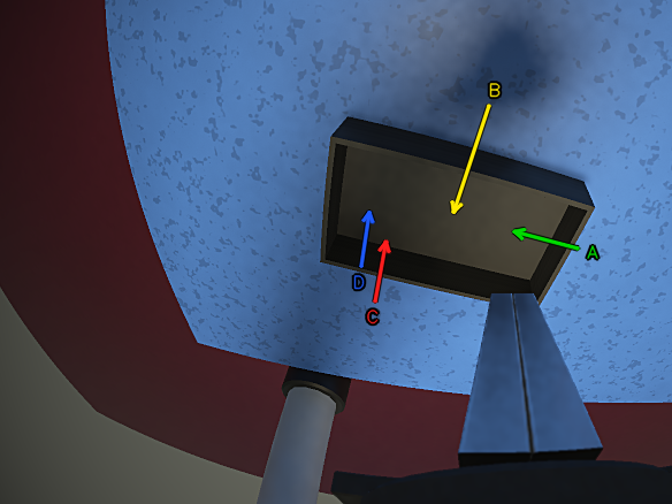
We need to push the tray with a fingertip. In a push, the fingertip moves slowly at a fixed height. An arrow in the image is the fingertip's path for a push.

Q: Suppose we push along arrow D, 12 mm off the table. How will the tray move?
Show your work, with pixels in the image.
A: The push goes from (361, 266) to (369, 212).
In the image, it goes mostly up.
The center of mass is at (449, 216).
The push's line passes left of the center of mass.
Pushing up, left of the center of mass, turns it clockwise.
Answer: It slides, and turns clockwise by about 25° (seen from above).
